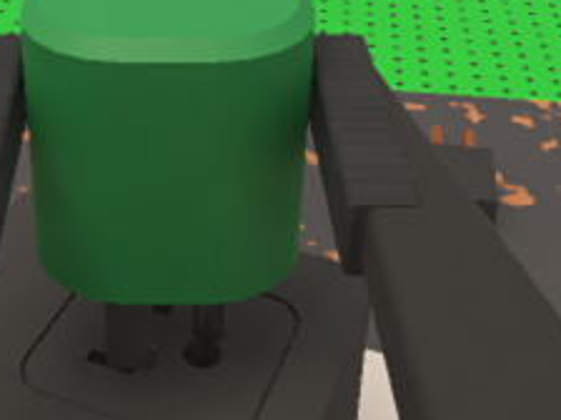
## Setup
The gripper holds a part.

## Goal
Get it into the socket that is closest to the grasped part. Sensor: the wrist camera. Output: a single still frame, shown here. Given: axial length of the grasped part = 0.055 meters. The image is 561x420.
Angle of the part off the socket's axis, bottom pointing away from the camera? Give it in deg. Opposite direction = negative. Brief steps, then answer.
If it were straight, the part would be seen about 47° from end-on
It's seen about 47° from end-on
Its rear end leans 47 - 47 = 0°
=> 0
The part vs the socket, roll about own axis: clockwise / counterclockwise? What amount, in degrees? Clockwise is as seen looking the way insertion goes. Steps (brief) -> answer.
Across its bottom, its midline runs from (110, 334) to (225, 334)
Matched to the socket, that would run from (116, 318) to (221, 350)
So it's rolled about 23° counterclockwise
=> 23° counterclockwise
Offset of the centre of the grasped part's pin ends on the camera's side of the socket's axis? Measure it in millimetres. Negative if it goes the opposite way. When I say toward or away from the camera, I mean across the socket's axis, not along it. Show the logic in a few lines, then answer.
Bottom at (167, 334), socket at (163, 342)
Gap along the axis ≈ 0.2 mm
Pushed straight in, it lands at (167, 335)
Its miss has a component of 6.7 px farther from the camera
Scale that way ≈ 4.98 px/mm
Offset = 6.7 / 4.98 = 1.3 mm
=> -1.3
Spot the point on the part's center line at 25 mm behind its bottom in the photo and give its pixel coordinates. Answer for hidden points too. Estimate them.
(167, 191)
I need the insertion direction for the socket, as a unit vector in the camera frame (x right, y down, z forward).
[0.00, 0.89, 0.46]
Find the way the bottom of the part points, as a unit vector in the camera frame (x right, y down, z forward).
[0.00, 0.89, 0.46]
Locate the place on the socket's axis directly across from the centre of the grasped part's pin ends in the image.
(163, 341)
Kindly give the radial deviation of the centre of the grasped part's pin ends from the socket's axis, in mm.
1.5
